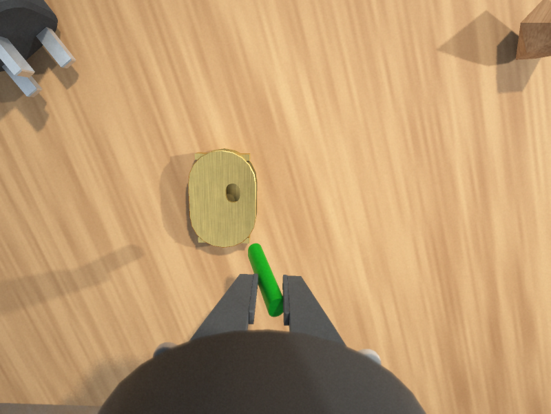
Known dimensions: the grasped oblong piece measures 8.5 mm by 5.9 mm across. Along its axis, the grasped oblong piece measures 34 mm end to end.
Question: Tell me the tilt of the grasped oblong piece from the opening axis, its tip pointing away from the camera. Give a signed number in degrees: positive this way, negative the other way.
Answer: -8

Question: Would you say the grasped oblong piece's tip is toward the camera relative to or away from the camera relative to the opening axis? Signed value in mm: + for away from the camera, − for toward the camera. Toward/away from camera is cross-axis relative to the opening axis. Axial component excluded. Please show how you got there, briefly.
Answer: Tip at (254, 251), opening at (232, 193)
Gap along the axis ≈ 29.1 mm
Pushed straight in, it lands at (258, 229)
Its miss has a component of 26.5 px away from the camera
Scale that way ≈ 1.9 px/mm
Offset = 26.5 / 1.9 = 13.9 mm
So: +13.9

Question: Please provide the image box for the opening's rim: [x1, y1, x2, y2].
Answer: [225, 183, 239, 202]

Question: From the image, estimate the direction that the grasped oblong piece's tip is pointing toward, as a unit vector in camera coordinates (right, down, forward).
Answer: [-0.28, -0.47, 0.84]

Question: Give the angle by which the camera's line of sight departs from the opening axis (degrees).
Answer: 14

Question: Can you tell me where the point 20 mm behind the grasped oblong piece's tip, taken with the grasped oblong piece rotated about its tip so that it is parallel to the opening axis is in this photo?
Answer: (251, 271)

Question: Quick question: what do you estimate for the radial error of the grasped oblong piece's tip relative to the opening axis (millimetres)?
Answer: 23.0
